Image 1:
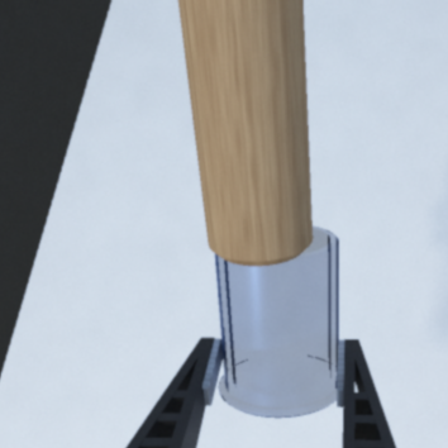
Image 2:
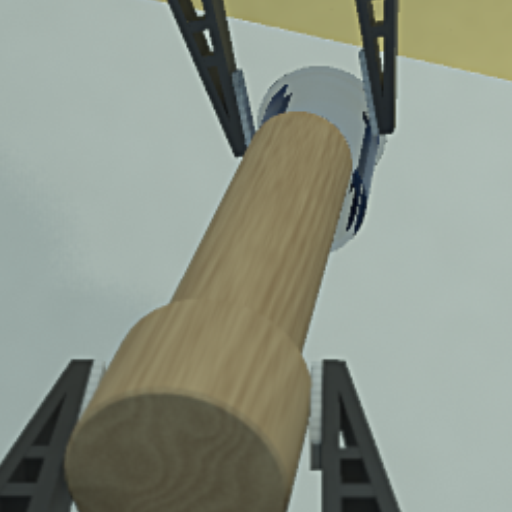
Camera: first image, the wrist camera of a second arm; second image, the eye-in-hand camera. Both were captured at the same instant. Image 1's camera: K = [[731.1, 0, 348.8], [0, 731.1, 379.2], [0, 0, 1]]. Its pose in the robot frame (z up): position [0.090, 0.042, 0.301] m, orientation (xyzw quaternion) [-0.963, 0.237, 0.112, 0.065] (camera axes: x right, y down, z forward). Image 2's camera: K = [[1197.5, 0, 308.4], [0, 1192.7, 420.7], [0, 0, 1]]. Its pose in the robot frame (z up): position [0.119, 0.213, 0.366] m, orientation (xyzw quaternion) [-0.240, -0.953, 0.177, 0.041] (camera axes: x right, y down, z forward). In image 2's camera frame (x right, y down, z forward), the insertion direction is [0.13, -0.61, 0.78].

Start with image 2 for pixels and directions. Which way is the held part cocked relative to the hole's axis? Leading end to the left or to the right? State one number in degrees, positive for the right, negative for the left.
2
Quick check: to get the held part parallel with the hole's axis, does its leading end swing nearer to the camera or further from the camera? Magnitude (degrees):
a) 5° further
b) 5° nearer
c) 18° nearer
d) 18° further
b
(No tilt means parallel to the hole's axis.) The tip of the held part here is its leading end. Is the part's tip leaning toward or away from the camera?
It's leaning away from the camera.
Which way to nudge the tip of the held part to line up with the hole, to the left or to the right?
right
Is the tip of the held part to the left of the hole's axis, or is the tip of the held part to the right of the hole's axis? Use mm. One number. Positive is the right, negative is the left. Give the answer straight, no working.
-2
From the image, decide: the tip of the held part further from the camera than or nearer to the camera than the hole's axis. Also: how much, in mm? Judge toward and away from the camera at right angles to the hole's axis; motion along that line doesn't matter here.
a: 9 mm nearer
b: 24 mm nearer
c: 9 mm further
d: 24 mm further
a
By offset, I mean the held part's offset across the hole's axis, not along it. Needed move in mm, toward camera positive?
-9 mm
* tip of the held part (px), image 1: (261, 248)
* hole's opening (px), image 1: (276, 239)
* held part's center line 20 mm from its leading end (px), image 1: (253, 144)
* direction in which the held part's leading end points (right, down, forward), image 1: [0.01, 0.84, 0.55]
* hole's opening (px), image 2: (301, 201)
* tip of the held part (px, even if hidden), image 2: (300, 159)
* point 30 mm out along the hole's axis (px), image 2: (279, 279)
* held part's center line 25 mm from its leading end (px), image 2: (281, 209)
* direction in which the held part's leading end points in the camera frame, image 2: [0.13, -0.53, 0.84]
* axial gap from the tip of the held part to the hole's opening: 1 mm
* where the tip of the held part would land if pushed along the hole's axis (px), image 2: (301, 157)
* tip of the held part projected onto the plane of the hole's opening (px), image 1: (261, 253)
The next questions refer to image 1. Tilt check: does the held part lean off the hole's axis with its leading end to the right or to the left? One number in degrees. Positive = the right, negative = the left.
2
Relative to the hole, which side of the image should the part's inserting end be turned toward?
Left
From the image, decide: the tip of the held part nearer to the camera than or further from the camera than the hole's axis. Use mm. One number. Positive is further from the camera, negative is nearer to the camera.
-9
